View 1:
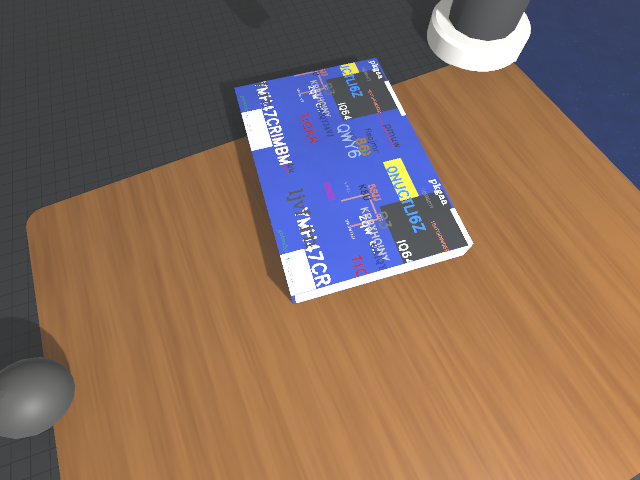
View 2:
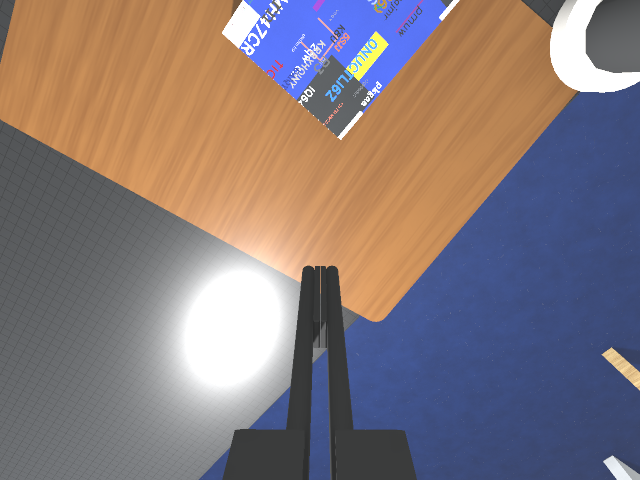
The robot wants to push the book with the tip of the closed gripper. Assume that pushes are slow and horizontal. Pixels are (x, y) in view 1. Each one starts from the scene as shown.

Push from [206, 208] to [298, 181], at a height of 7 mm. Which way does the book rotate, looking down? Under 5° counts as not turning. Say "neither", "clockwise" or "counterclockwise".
neither

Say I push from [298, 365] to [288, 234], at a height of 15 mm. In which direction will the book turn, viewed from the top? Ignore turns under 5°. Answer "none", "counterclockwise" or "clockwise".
clockwise

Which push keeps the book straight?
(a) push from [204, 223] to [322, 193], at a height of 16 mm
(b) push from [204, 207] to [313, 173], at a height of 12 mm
(b)
